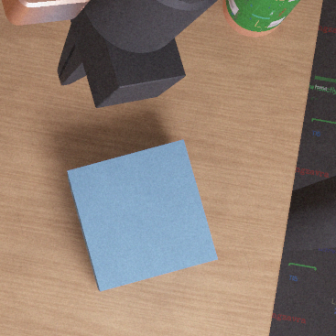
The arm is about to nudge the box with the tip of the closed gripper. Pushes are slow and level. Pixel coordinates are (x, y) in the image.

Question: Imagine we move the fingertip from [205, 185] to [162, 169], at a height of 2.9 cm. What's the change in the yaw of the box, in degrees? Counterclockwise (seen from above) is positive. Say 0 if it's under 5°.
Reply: 18
